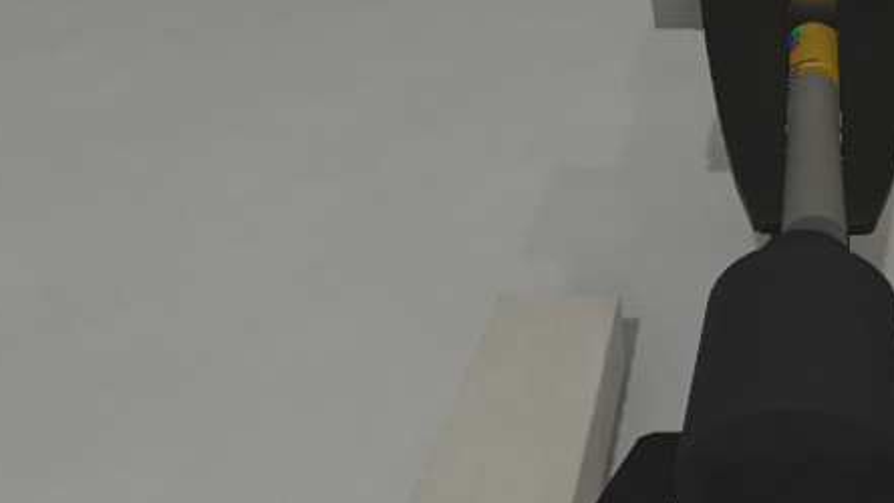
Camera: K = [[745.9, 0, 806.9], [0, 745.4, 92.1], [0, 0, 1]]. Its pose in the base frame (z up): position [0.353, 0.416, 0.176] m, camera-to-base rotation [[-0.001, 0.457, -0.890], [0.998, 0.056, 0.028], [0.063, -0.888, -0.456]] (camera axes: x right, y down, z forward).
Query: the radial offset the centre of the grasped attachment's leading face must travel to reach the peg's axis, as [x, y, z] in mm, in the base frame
[0.0, 2.0, 0.0]
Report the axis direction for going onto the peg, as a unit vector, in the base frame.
[-1.00, 0.00, 0.05]
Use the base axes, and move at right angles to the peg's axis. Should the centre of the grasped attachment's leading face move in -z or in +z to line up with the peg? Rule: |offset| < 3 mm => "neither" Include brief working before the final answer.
Move right ≈ 2.0 mm, along [0.00, 1.00, 0.06]
Move away from the camera ≈ 0.1 mm, along [-0.05, 0.06, -1.00]
z: 2.0 × 0.06 + 0.1 × -1.0 = 0.0 mm
Answer: neither
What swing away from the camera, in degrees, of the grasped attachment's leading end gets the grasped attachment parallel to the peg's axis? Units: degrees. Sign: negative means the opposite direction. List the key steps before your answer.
If it were straight, the grasped attachment would be seen about 43° from end-on
It's seen about 41° from end-on
Its back end leans 43 - 41 = 2° toward the camera, so its leading end points away from the camera
Answer: -2
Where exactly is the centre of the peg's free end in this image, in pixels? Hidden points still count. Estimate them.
(814, 241)
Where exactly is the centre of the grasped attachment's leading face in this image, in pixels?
(804, 268)
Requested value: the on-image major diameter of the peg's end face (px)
66
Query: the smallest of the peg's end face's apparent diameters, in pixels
50
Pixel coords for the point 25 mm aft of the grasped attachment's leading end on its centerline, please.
(801, 361)
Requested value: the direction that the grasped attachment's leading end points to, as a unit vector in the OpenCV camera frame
[0.02, -0.46, 0.89]
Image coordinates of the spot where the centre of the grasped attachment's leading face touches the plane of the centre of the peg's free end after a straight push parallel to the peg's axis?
(805, 241)
